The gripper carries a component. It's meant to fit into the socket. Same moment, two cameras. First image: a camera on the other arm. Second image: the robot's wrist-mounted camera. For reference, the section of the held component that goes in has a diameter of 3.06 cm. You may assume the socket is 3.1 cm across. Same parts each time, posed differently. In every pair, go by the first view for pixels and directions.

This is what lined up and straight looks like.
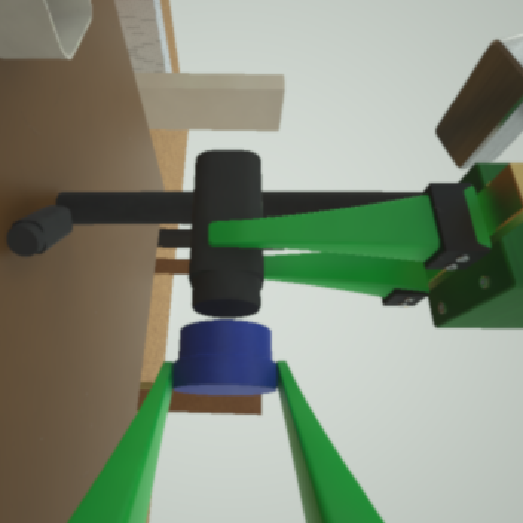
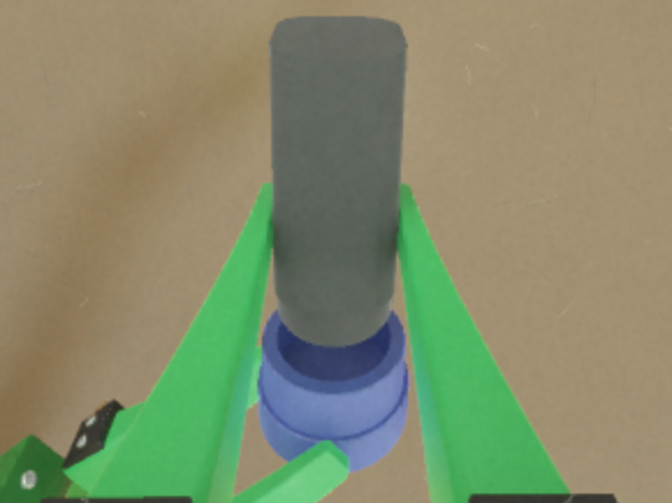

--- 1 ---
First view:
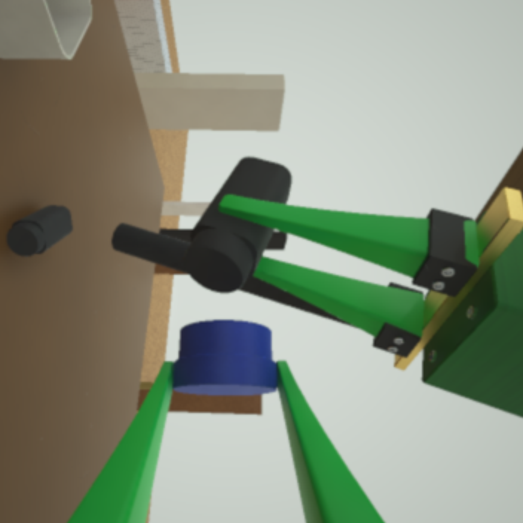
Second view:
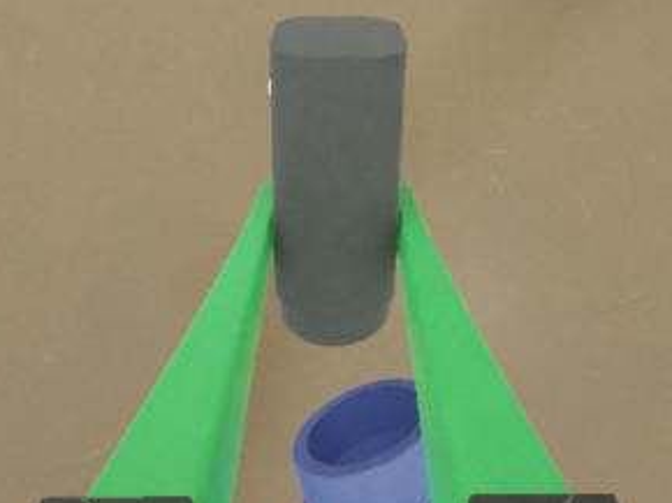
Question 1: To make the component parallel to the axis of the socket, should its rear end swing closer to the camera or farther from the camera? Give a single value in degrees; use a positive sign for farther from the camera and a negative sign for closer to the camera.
-19
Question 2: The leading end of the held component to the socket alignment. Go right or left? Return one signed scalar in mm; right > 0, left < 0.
+6
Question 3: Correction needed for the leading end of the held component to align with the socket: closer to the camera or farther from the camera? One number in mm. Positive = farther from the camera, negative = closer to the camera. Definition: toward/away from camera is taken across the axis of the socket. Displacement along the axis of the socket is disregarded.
-1
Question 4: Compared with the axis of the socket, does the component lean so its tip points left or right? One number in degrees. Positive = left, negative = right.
+21
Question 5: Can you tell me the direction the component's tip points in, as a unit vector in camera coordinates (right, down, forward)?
[-0.36, 0.68, -0.64]
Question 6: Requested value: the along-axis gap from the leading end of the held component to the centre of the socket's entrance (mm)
28 mm

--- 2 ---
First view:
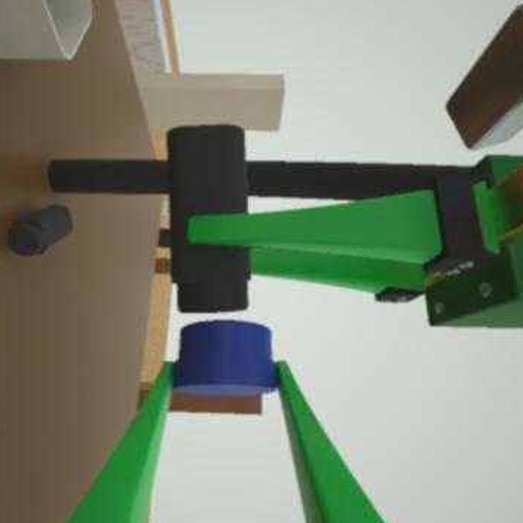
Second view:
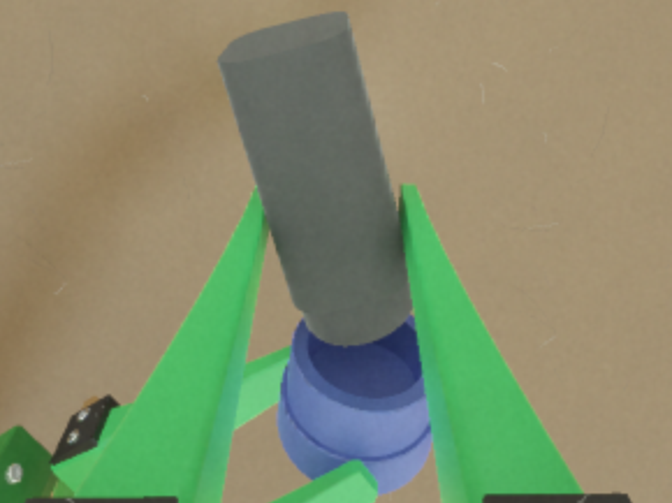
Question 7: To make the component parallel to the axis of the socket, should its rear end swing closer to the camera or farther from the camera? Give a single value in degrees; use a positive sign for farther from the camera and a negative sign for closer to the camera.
+21
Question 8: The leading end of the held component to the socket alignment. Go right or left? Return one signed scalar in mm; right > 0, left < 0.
+6
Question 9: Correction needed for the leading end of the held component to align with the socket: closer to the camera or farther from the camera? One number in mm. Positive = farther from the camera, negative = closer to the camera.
+2
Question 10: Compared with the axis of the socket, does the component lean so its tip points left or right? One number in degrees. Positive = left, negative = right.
-4
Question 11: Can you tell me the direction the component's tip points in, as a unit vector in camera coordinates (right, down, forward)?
[0.04, 1.00, -0.05]
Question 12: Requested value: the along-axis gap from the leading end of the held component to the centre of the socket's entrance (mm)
9 mm

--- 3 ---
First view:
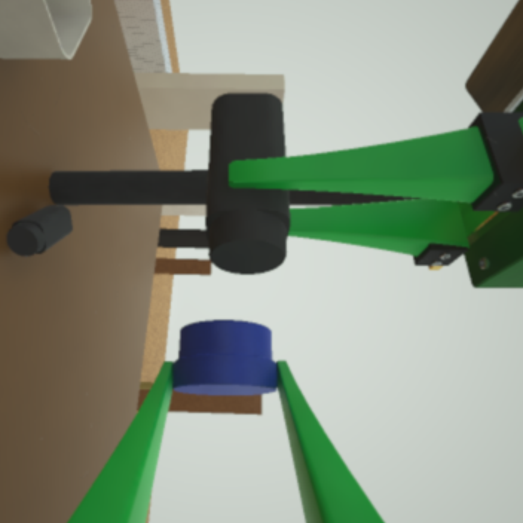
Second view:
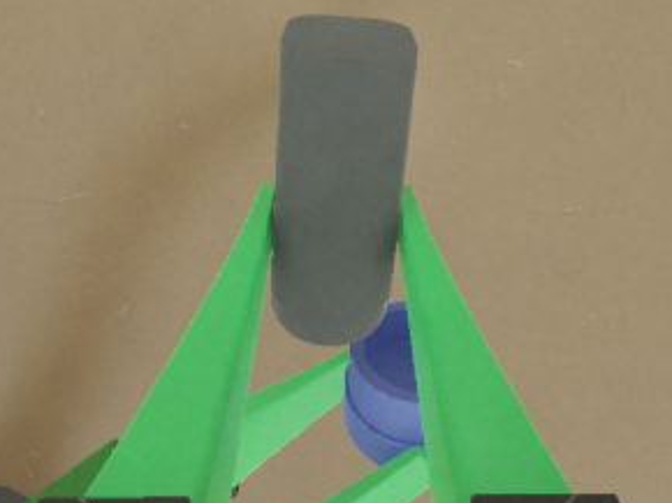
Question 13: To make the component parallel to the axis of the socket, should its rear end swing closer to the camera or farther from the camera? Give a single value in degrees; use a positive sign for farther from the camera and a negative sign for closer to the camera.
-3
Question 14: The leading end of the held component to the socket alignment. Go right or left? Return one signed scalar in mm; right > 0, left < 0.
-9
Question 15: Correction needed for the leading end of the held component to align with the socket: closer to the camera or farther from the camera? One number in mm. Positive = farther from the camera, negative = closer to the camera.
+26
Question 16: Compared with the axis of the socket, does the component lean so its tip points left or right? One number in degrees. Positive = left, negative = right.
0
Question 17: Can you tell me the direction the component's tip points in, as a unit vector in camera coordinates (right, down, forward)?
[-0.02, 0.89, -0.45]
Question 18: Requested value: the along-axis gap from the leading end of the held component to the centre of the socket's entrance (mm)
22 mm

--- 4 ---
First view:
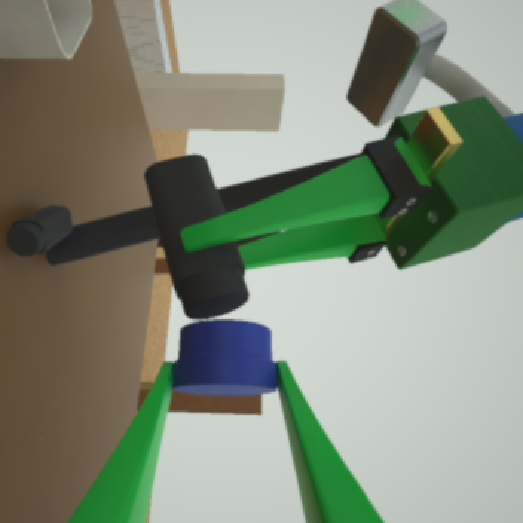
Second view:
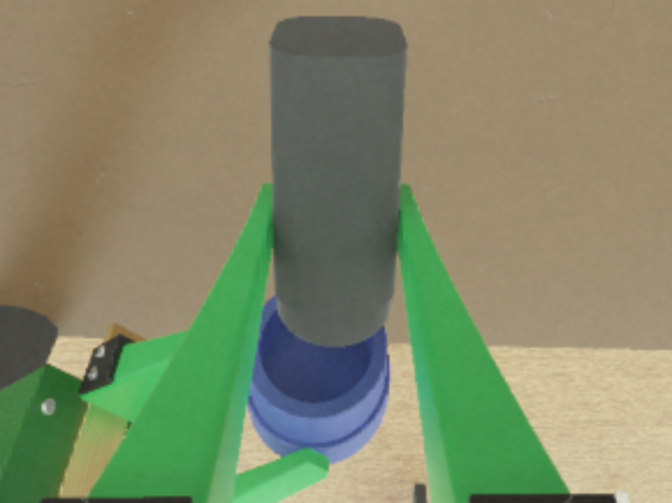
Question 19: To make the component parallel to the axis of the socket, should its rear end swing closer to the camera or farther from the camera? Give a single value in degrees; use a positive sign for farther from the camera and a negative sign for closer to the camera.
-1
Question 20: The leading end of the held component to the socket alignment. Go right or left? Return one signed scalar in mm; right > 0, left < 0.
+4
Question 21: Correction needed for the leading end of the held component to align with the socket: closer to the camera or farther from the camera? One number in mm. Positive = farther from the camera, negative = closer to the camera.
-5
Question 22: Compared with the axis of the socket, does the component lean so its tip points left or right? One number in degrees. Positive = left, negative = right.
-18
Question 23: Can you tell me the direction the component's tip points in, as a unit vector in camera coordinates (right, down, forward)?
[0.30, 0.87, -0.39]
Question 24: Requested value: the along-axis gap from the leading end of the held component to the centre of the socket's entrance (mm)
12 mm

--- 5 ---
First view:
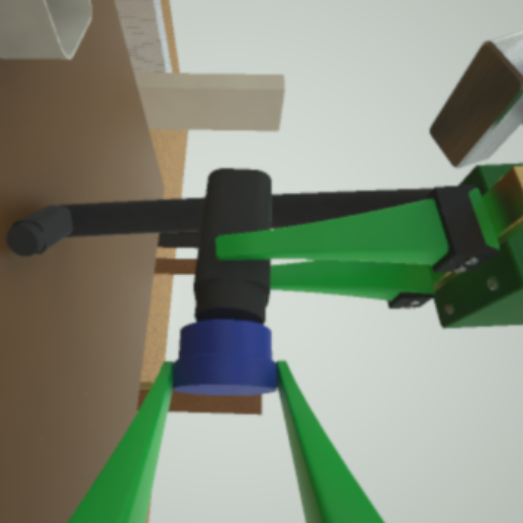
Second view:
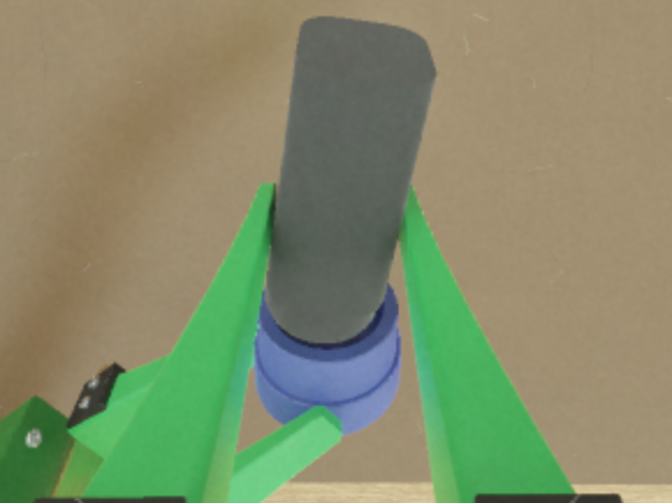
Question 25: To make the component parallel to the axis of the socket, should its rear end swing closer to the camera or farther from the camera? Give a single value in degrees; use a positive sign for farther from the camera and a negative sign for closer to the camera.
-7
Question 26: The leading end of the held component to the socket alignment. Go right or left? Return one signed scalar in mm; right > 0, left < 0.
-2
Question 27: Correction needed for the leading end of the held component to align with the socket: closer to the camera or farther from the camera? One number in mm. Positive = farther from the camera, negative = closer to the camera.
+2
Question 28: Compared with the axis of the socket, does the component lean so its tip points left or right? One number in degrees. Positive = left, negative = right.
+3
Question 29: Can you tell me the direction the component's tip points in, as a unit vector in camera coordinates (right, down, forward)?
[-0.07, 0.85, -0.52]
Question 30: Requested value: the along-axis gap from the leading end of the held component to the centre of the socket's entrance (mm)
4 mm
